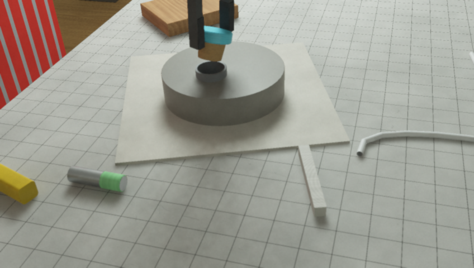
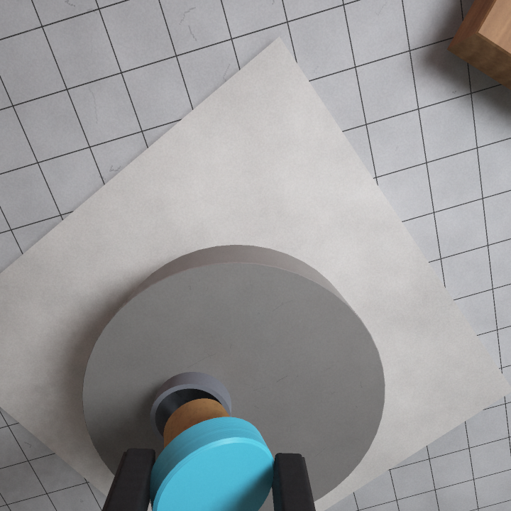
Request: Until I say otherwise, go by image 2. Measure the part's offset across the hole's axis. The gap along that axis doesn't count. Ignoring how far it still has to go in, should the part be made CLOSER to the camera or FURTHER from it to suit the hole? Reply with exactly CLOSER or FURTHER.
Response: FURTHER
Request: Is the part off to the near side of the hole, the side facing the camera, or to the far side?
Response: near
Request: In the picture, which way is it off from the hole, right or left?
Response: right
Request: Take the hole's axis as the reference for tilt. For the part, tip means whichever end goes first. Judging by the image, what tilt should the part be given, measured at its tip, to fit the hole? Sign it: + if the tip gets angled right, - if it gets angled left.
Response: 20°
